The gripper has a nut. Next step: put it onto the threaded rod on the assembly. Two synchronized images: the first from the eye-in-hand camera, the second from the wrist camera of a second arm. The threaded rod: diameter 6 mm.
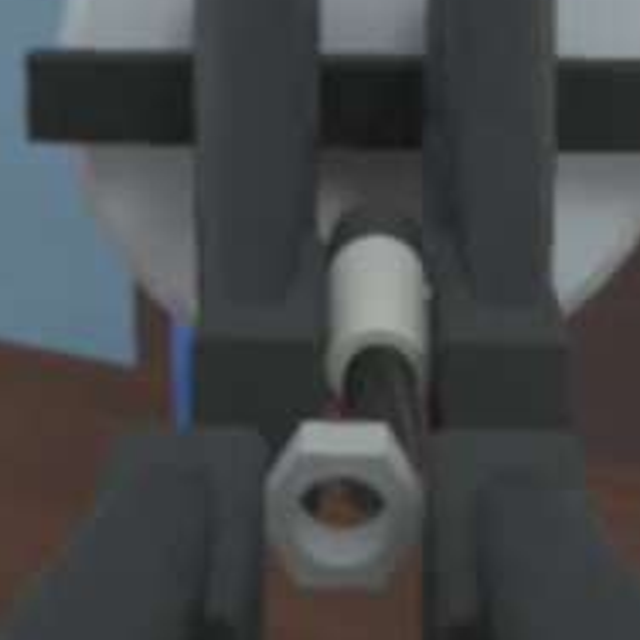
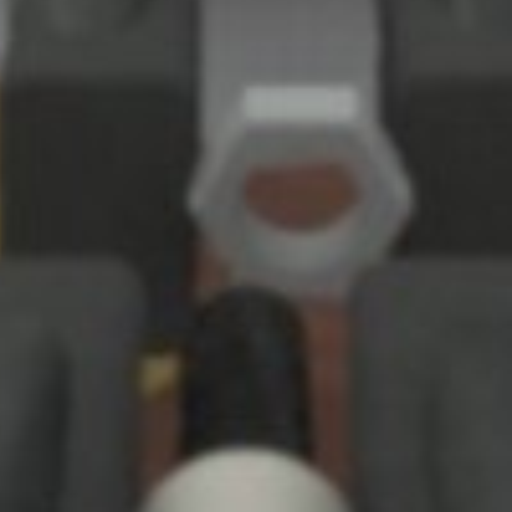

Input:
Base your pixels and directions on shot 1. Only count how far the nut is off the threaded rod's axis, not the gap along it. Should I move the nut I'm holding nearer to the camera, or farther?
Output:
I should move it farther.
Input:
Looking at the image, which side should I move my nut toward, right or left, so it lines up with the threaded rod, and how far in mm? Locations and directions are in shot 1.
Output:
Right, 2.6 mm
